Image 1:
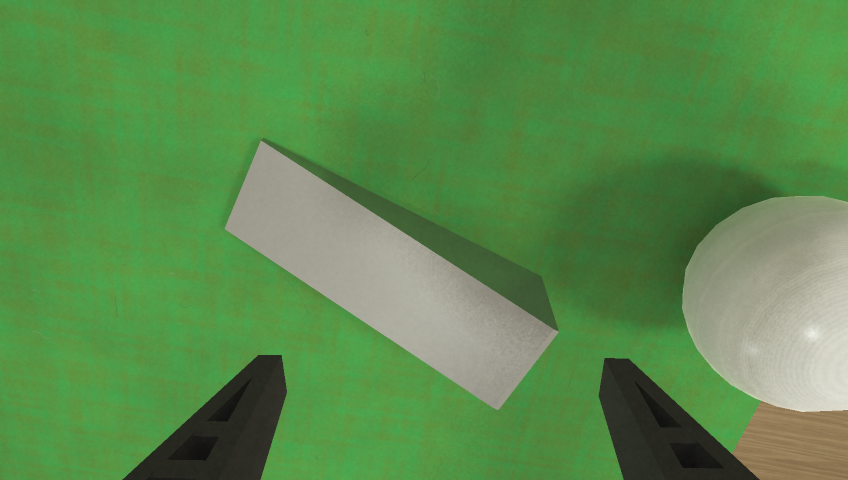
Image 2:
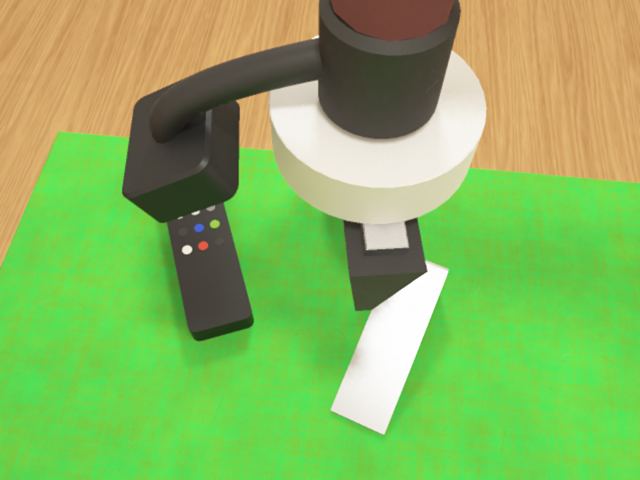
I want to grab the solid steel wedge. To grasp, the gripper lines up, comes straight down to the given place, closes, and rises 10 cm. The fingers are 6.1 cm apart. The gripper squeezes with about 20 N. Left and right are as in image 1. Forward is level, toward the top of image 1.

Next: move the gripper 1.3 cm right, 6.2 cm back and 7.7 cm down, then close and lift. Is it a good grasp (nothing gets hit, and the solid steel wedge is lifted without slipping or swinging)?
No

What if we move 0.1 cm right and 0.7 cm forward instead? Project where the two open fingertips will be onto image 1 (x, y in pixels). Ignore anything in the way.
(287, 344) and (614, 347)

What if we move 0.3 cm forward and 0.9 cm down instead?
(293, 332) and (592, 334)

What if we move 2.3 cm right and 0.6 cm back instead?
(400, 399) and (714, 403)

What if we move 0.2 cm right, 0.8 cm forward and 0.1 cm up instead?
(287, 344) and (619, 347)

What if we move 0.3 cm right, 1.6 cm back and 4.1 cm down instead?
(340, 321) and (567, 323)

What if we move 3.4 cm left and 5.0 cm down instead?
(206, 254) and (428, 254)

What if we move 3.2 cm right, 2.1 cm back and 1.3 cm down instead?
(448, 414) and (719, 418)
